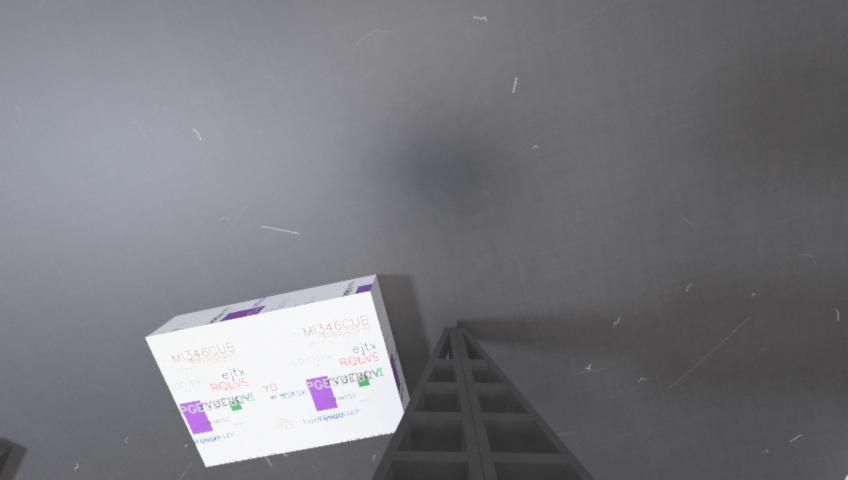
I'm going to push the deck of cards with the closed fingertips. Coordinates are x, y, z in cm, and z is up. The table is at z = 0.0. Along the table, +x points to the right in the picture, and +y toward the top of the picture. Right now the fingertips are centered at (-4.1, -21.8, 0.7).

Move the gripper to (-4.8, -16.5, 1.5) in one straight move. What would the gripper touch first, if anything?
Nothing

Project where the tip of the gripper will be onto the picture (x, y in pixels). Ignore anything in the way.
(443, 224)
